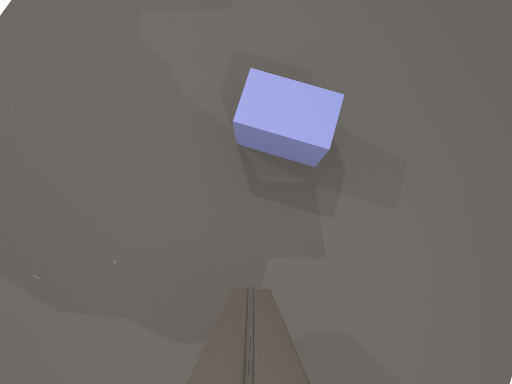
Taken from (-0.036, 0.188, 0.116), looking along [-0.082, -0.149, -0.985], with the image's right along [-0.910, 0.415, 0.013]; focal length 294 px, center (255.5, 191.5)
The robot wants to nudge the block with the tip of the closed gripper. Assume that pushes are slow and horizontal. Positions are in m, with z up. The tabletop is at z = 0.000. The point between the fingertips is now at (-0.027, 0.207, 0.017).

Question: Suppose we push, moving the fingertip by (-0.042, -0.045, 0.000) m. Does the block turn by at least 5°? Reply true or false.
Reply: true

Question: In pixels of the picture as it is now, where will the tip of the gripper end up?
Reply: (306, 132)

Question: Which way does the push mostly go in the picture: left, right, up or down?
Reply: up
